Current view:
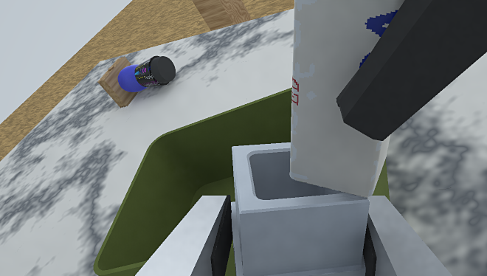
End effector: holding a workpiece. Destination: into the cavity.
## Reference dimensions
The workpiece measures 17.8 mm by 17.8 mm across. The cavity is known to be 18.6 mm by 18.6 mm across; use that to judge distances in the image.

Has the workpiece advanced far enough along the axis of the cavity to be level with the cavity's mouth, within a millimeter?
Yes
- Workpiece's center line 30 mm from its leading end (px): (354, 30)
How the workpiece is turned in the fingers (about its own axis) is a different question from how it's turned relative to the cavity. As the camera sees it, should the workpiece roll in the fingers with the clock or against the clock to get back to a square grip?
against the clock
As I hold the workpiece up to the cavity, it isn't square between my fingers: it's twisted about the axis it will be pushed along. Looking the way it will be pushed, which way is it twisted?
Clockwise
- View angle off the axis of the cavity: 57.2 degrees
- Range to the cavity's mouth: 9.6 cm
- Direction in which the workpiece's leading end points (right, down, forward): [-0.03, 0.80, 0.60]
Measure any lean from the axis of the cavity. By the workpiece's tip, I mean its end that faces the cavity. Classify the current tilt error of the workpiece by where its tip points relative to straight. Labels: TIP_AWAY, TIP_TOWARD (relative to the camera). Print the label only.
TIP_AWAY
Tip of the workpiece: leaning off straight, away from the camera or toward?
Away
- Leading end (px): (339, 166)
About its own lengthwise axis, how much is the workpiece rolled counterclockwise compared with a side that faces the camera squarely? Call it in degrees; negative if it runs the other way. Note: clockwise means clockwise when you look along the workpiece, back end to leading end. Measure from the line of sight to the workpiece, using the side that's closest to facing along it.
-11.9
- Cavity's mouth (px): (294, 170)
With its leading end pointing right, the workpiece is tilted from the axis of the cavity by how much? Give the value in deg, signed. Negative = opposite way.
-0.7
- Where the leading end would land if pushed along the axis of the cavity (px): (339, 170)
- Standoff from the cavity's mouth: 0.8 mm
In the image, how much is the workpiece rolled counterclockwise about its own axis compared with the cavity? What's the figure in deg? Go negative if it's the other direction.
-30.2
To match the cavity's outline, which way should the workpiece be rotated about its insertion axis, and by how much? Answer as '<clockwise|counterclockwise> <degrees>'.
counterclockwise 30.2
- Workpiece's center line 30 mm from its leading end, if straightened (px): (352, 26)
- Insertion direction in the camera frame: [-0.02, 0.83, 0.55]
